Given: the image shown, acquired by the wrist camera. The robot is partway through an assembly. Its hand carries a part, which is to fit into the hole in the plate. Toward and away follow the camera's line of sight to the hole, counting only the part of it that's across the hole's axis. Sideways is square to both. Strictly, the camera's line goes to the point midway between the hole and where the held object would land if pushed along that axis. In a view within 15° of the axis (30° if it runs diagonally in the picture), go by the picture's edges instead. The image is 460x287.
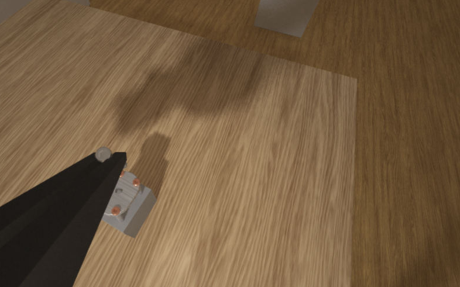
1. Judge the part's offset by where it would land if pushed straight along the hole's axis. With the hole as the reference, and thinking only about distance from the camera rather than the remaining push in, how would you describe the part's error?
Closer to the camera than the target
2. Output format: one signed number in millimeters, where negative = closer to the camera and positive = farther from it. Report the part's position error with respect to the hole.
-6.4
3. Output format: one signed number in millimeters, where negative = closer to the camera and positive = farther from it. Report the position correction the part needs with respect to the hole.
6.4
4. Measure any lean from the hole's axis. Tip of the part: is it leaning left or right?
Right.
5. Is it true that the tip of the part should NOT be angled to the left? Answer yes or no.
no
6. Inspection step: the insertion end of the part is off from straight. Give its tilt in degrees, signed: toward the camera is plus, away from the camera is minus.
-14°
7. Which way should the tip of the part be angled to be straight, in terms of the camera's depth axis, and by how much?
Toward the camera, 14°
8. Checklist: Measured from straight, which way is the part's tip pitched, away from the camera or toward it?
The tip is pitched 14° away from the camera.
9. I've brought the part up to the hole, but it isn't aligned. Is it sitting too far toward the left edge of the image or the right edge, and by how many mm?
The right edge, 10.1 mm
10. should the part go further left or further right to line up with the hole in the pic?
further left
